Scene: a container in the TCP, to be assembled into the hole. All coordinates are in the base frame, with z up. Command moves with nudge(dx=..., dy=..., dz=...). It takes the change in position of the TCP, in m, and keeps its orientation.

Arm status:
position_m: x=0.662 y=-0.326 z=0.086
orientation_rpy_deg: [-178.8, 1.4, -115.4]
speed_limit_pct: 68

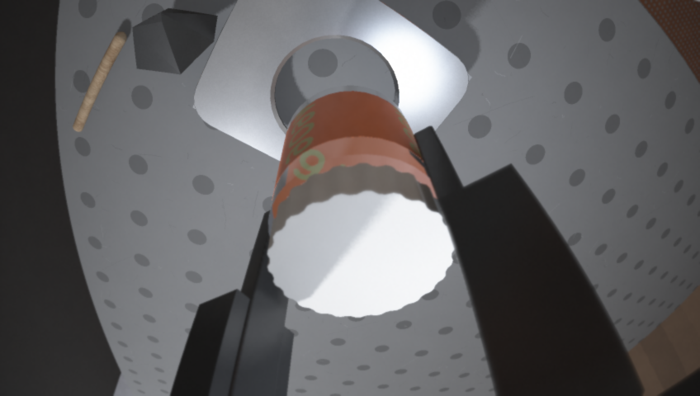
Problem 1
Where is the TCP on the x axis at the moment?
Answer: 0.662 m
